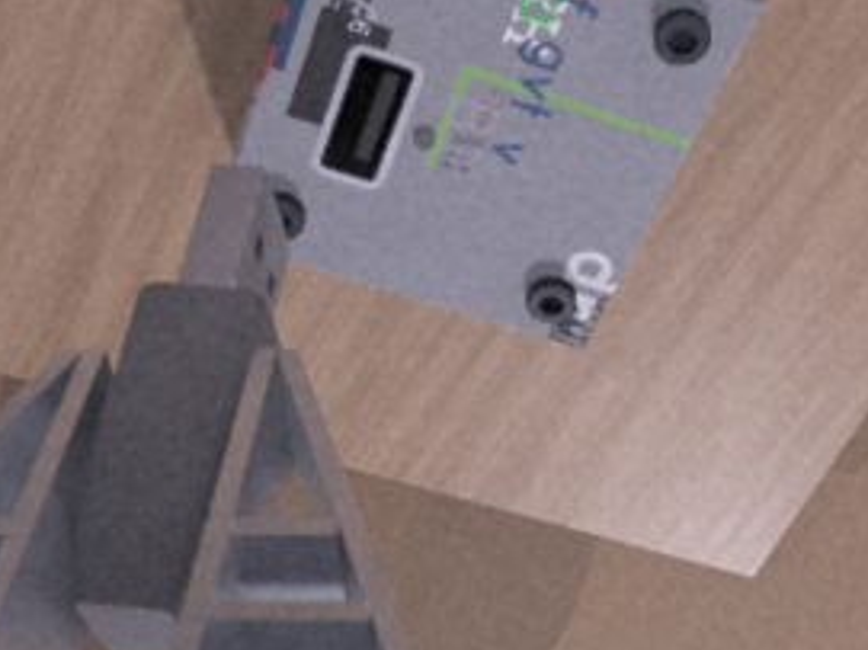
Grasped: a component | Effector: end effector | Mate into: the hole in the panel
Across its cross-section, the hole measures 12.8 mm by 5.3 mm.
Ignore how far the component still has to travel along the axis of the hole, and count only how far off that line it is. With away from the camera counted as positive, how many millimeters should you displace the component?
-3 mm

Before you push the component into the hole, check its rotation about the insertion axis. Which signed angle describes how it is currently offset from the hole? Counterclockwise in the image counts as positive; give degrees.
+21.6°

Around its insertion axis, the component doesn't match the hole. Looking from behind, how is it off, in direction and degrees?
Counter-clockwise by 21.6°

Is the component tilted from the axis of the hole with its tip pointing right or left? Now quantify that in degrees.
right, 0.4°

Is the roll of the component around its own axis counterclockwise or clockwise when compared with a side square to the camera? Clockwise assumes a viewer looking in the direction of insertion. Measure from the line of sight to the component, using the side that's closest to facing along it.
counterclockwise

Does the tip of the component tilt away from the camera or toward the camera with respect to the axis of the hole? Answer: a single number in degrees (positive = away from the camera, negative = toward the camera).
-19.6

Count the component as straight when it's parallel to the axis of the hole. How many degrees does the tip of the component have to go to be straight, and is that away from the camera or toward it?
19.6°, away from the camera
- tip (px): (252, 207)
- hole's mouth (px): (366, 119)
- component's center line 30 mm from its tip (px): (163, 541)
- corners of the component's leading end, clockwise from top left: (211, 160), (266, 165), (291, 249), (240, 246)
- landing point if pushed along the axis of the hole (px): (275, 127)
